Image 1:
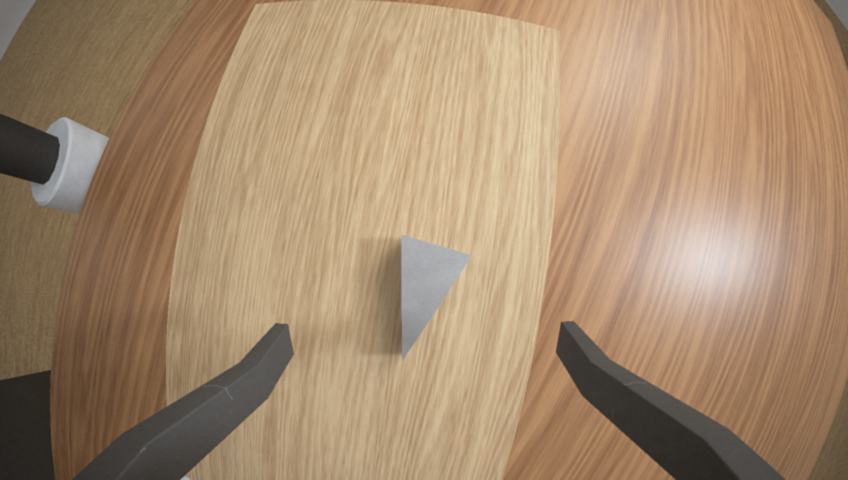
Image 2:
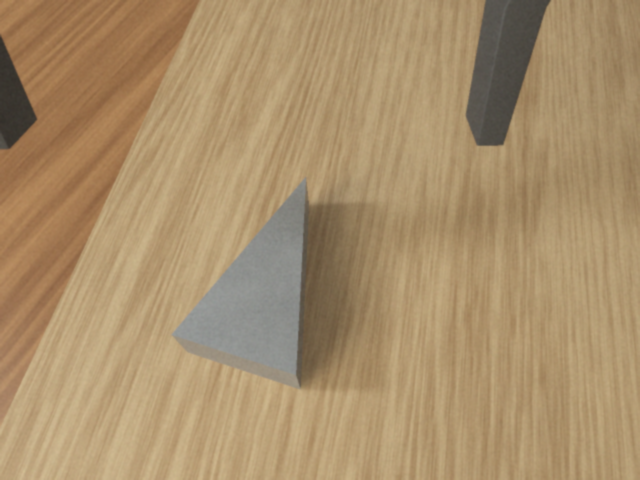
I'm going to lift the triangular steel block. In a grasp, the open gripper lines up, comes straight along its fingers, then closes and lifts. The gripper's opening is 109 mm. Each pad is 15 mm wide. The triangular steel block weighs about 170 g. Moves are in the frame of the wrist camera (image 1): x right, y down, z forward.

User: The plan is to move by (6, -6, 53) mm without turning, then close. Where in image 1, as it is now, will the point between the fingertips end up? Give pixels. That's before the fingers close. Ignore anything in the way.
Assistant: (436, 304)

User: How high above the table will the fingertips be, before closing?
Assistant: 9 mm

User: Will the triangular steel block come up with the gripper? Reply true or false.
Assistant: true

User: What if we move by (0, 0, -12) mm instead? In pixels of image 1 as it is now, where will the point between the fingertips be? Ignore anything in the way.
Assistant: (424, 353)
